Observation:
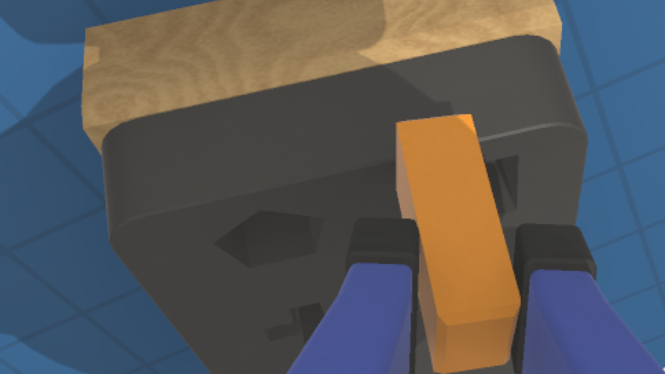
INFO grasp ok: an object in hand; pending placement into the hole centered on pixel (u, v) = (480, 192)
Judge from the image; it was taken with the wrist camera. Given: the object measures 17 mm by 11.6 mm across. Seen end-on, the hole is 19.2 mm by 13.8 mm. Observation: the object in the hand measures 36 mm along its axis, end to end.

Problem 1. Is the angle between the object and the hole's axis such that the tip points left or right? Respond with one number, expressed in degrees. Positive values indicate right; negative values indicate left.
1

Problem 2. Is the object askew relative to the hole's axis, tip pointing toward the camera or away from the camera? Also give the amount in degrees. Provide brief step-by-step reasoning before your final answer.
If it were straight, the object would be seen about 57° from end-on
It's seen about 52° from end-on
Its tail end leans 57 - 52 = 5° toward the camera, so its tip points away from the camera
=> Away, 5°

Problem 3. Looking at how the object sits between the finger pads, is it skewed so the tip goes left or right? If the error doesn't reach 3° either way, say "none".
Left

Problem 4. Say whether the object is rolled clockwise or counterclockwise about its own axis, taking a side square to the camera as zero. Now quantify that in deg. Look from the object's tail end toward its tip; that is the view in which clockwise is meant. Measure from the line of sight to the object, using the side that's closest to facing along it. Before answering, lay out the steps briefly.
Across its tip, its midline runs from (402, 151) to (458, 144)
Square to the camera, that would run from (403, 154) to (458, 141)
So it's rolled about 10° clockwise
=> Clockwise, 10°

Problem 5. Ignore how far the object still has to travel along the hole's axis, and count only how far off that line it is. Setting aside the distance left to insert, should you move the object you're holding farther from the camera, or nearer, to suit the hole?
Farther

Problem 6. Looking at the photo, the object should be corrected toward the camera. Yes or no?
No

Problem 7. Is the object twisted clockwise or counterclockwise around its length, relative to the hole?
Clockwise

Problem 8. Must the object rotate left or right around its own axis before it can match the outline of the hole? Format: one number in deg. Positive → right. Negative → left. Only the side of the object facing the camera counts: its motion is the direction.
-6

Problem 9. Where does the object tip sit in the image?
(430, 148)

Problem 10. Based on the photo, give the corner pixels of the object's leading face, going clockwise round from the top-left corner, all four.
(402, 121), (461, 114), (456, 172), (402, 179)

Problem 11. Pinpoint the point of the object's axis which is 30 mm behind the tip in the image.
(468, 307)

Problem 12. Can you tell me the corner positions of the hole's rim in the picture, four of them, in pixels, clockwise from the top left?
(440, 172), (518, 154), (516, 210), (445, 226)

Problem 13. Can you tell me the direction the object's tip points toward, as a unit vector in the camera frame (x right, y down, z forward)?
[-0.19, -0.84, 0.51]

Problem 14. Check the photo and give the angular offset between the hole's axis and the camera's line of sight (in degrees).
60°

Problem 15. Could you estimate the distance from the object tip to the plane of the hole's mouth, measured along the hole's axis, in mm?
0.9 mm

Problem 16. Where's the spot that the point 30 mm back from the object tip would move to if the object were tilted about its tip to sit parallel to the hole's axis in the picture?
(475, 314)

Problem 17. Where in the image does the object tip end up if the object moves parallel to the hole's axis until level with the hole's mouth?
(429, 143)

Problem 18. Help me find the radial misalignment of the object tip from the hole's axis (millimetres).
20.5 mm
